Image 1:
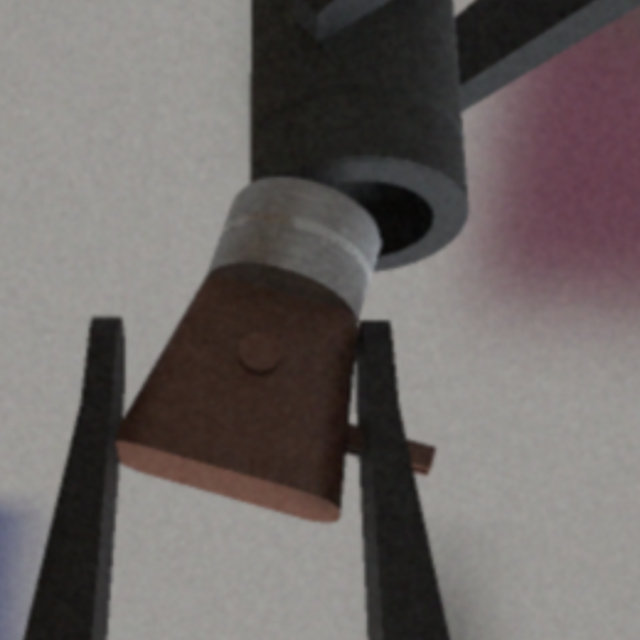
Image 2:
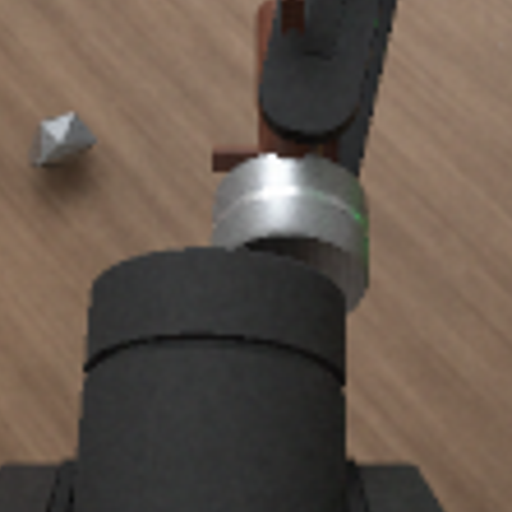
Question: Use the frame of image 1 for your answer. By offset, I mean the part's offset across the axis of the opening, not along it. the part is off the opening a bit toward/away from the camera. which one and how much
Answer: toward, 6.6 mm
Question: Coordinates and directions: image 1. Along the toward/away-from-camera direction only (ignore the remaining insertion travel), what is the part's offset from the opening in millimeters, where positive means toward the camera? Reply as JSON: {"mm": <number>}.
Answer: {"mm": 6.6}
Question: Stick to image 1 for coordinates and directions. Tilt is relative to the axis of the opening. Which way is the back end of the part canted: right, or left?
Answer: It's canted left.
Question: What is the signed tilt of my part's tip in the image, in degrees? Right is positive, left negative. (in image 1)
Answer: 16°
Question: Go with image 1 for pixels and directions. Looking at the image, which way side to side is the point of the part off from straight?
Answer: Right
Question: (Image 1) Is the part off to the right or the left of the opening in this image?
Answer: The left
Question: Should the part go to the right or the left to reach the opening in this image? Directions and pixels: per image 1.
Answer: The right
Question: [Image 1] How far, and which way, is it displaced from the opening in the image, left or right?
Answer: 5.2 mm left
